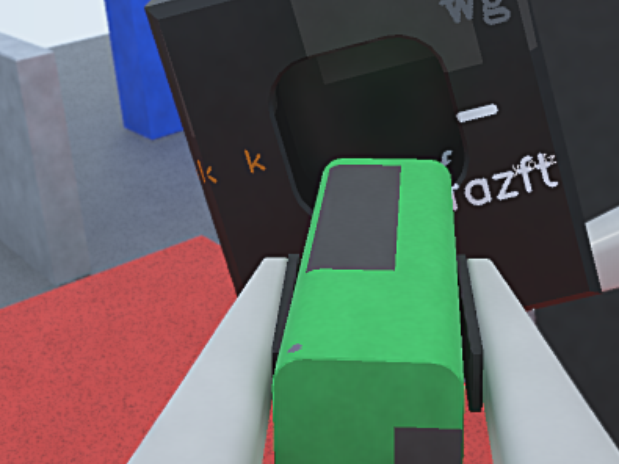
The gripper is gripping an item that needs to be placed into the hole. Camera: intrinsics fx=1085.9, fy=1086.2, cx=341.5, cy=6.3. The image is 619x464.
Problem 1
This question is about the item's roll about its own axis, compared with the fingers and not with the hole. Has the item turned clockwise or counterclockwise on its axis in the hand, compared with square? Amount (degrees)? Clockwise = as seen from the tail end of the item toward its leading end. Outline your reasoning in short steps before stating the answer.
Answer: Across its leading end, its midline runs from (322, 217) to (450, 220)
Square in the fingers, that would run from (322, 217) to (450, 220)
So it's rolled about 0°
Final answer: 0 degrees
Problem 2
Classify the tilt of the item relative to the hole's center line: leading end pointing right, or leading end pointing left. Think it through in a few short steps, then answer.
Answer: Leading end at (386, 218)
30 mm back along its center line: (376, 342)
If it were straight, that would be at (389, 340)
The difference has a component of 13.1 px left
At about 9.97 px/mm, that's 13.1 / 9.97 = 1.3 mm
Its tail end leans asin(1.3 / 30) = 2° that way, so its leading end points right
Final answer: right
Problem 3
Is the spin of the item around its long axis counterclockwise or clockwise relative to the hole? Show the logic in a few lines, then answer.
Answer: Across its leading end, its midline runs from (322, 217) to (450, 220)
Matched to the hole, that would run from (325, 232) to (448, 204)
So it's rolled about 15° clockwise
Final answer: clockwise
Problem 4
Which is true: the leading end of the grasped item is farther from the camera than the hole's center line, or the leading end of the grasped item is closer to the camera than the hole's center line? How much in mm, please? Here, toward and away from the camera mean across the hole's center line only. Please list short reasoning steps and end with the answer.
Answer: Leading end at (386, 218), hole at (369, 132)
Gap along the axis ≈ 10.1 mm
Pushed straight in, it lands at (385, 188)
Its miss has a component of 56.5 px farther from the camera
Scale that way ≈ 6.98 px/mm
Offset = 56.5 / 6.98 = 8.1 mm
Final answer: farther, 8.1 mm
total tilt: 3 degrees
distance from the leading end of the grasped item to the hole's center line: 8.4 mm
